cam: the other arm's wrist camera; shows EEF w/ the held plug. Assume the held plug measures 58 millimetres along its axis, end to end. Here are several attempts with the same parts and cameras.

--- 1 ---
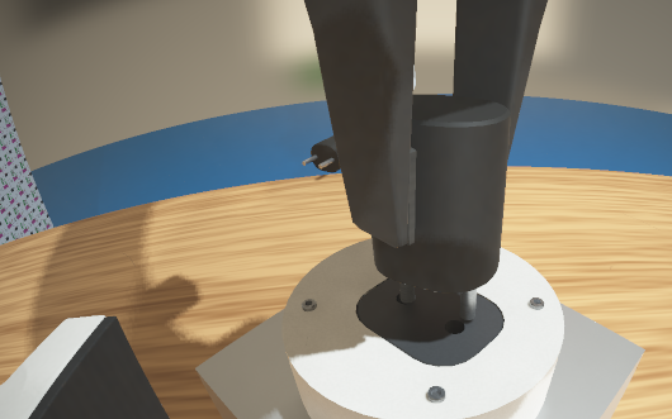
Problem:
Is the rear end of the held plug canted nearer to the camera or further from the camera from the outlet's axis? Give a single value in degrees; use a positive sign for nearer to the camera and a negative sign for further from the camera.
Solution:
-2

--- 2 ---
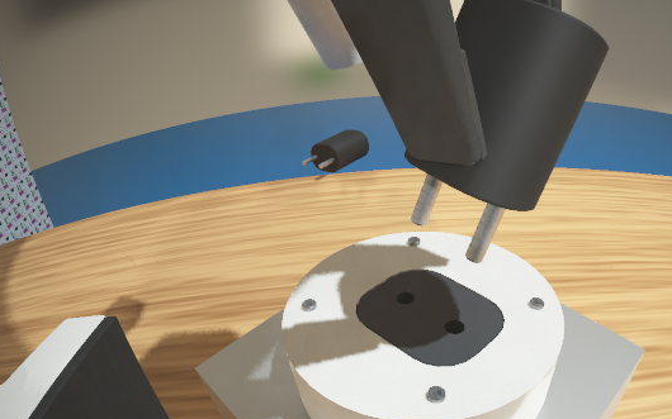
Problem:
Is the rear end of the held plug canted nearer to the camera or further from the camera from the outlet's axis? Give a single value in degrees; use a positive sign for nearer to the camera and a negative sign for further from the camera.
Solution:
-12

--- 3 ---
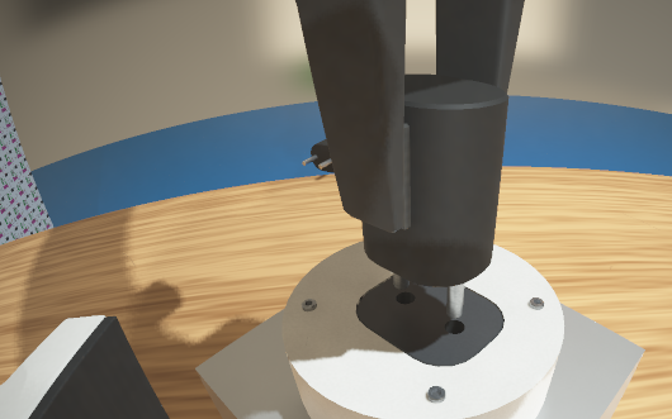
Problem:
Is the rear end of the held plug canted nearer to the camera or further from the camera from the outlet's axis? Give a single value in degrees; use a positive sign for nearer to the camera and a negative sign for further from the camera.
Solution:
0

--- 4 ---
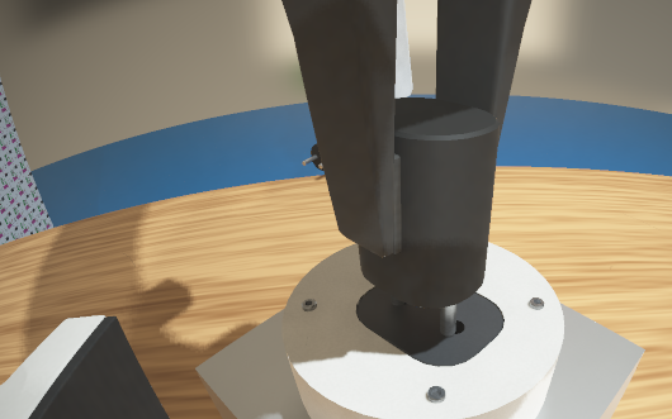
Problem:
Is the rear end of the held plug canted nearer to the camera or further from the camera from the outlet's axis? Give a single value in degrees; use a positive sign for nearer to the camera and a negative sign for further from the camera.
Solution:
0

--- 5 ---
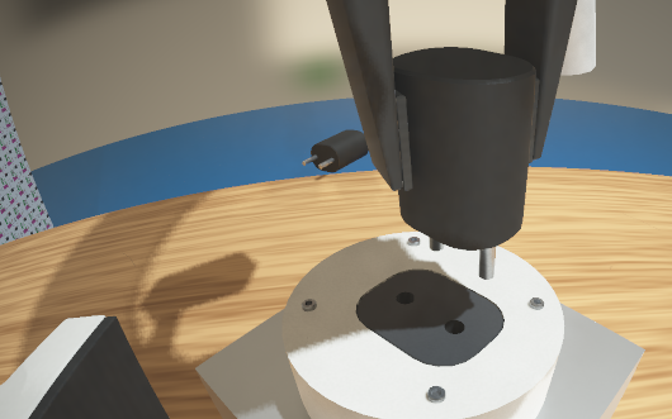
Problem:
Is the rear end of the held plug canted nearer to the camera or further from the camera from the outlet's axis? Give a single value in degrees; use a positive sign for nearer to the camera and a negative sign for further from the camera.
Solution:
5

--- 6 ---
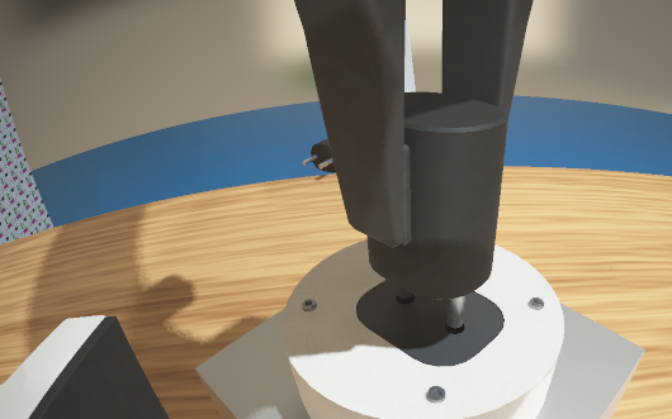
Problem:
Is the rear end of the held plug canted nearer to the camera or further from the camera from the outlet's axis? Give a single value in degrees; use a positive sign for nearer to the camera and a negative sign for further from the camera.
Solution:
0
